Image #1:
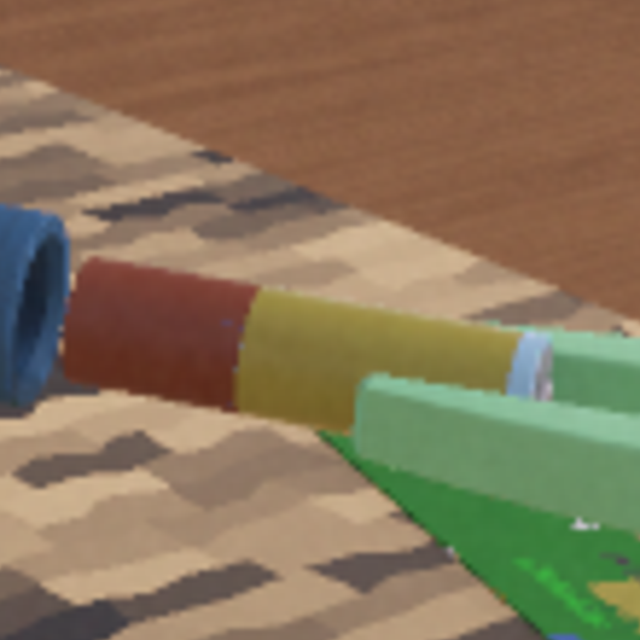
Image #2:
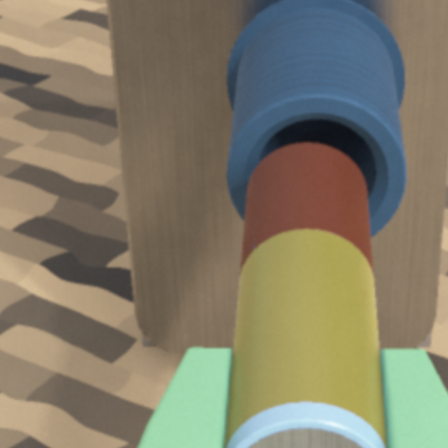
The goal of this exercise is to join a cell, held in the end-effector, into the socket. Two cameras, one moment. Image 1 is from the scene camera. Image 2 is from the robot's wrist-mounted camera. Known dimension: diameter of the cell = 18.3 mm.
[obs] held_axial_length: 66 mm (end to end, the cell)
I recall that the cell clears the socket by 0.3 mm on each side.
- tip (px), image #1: [80, 319]
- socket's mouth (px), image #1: [40, 311]
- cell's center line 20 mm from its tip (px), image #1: [216, 344]
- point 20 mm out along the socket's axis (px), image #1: [175, 335]
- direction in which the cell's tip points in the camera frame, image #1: [-0.93, -0.18, 0.33]
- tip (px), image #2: [307, 196]
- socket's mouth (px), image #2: [316, 178]
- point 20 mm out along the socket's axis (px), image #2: [317, 245]
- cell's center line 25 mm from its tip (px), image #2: [306, 286]
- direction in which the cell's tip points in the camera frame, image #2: [0.00, -0.57, 0.82]
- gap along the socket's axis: 6.4 mm
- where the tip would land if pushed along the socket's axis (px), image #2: [307, 176]
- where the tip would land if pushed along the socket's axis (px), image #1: [37, 311]
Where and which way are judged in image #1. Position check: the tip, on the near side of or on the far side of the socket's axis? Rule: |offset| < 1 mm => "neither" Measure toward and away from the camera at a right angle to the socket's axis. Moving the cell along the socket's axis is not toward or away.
near side
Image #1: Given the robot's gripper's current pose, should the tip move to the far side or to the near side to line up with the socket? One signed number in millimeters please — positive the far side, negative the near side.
1.6
